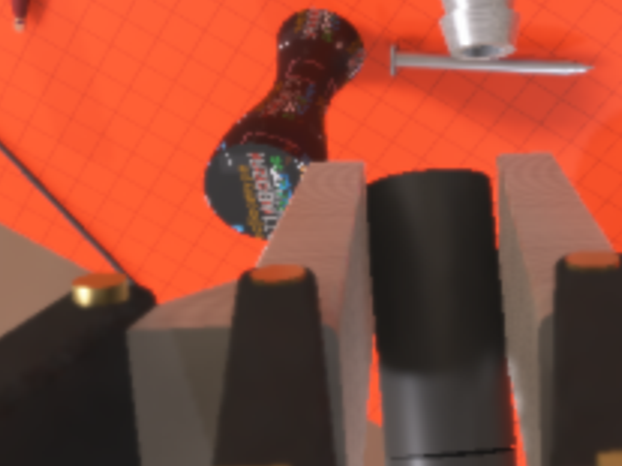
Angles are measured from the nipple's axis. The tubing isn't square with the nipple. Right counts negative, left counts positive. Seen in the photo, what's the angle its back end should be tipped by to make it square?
2°
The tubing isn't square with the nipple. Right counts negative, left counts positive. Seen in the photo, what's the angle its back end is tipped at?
-2°
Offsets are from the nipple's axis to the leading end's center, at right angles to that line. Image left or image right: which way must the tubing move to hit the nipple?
Image right
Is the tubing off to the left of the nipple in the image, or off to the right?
It's off to the left.
